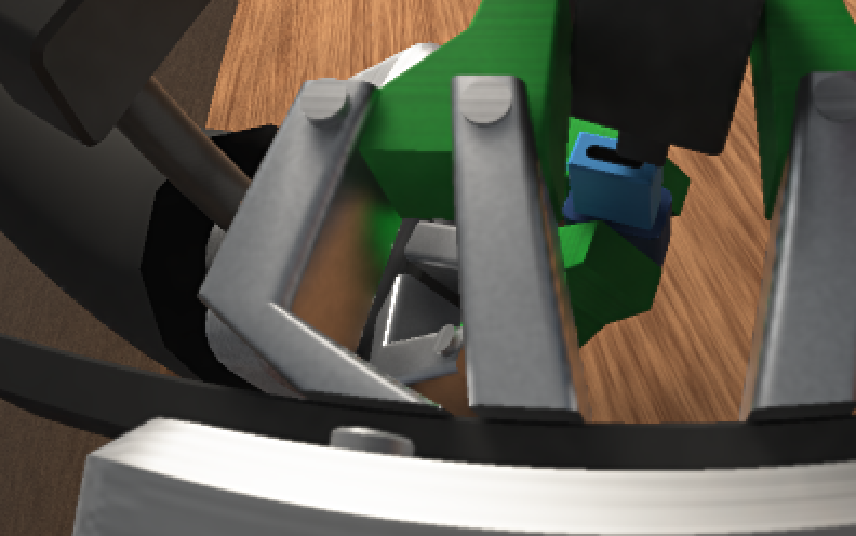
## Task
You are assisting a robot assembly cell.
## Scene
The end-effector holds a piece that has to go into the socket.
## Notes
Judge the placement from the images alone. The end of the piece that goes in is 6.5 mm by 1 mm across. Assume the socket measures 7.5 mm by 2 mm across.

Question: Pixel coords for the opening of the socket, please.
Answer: (614, 156)
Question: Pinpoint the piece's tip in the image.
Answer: (640, 158)
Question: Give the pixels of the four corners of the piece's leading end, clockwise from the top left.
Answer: (617, 148), (665, 161), (663, 168), (614, 154)
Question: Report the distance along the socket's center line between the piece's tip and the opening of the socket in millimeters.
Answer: 0.5 mm
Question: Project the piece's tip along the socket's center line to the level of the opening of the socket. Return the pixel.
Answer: (640, 160)
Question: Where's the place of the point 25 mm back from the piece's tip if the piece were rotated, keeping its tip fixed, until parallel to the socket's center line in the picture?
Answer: (638, 21)
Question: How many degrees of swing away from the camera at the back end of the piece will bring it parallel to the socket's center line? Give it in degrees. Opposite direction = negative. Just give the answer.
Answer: 1
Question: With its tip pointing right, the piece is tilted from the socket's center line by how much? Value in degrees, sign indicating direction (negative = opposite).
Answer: -6
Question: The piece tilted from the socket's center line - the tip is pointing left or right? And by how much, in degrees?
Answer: left, 6°
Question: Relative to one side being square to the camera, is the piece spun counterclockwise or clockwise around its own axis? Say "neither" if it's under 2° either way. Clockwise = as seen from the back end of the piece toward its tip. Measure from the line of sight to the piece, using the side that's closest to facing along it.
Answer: clockwise
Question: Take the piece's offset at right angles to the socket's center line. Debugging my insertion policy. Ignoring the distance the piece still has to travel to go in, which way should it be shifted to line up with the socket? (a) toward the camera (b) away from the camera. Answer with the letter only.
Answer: b
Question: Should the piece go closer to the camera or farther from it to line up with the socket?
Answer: Farther
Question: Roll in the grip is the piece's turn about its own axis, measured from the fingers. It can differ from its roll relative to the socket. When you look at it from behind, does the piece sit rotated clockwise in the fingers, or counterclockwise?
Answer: clockwise
